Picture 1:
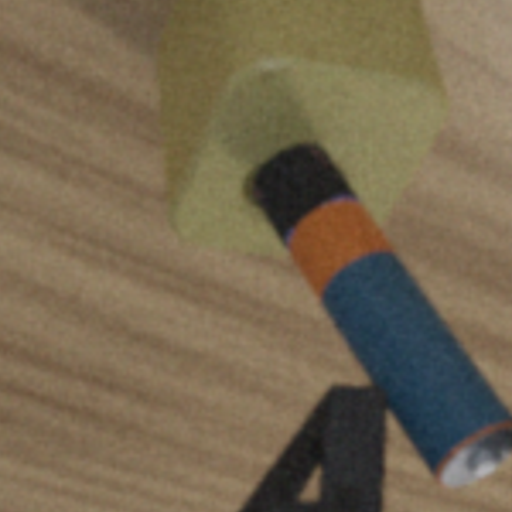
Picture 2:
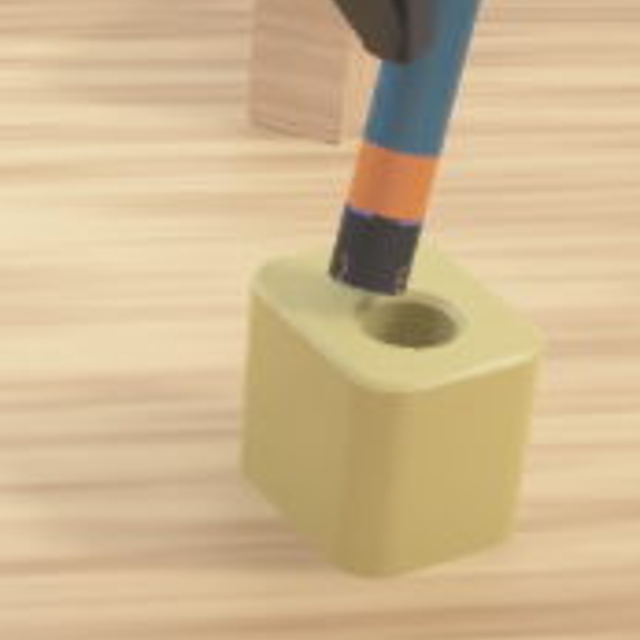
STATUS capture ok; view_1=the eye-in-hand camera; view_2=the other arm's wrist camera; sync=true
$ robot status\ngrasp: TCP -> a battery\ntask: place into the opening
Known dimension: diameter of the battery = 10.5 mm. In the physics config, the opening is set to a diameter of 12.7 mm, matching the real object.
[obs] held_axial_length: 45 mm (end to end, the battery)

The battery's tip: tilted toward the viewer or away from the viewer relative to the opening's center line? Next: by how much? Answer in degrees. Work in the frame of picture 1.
1 degree away
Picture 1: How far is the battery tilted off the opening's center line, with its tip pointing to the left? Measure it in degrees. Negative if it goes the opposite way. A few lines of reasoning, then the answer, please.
Tip at (289, 173)
30 mm back along its center line: (412, 358)
If it were straight, that would be at (327, 388)
The difference has a component of 89.9 px to the right
At about 9.3 px/mm, that's 89.9 / 9.3 = 9.7 mm
Its rear end leans asin(9.7 / 30) = 19° that way, so its tip points to the left
So: +19
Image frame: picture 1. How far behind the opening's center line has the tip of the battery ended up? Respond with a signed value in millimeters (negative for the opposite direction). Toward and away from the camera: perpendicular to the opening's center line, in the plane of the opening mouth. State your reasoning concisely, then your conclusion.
Picture 1: tip at (289, 173), opening at (292, 191)
Picture 2: tip at (366, 284), opening at (409, 318)
Let g be the gap along the axis, d the offset away from picture 1's camera, and s the offset to the right in picture 1
s ≈ 0.0 mm
In picture 1 it looks -2.2 mm out along the axis: 0.78 g + 0.62 d = -2.2
In picture 2 it looks 3.9 mm out along the axis: 0.86 g - 0.24 d + 0.45 s = 3.9
Solving: g = 2.6 mm, d = -6.8 mm
So: -6.8
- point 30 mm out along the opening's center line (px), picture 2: (433, 109)
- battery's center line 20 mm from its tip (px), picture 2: (403, 135)
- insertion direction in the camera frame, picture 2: [-0.04, 0.80, 0.60]
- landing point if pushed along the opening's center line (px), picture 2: (364, 301)
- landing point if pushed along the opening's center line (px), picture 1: (287, 157)
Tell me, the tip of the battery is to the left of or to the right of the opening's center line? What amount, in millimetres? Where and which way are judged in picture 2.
6.1 mm left
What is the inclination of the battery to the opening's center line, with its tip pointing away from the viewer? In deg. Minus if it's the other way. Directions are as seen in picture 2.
-17
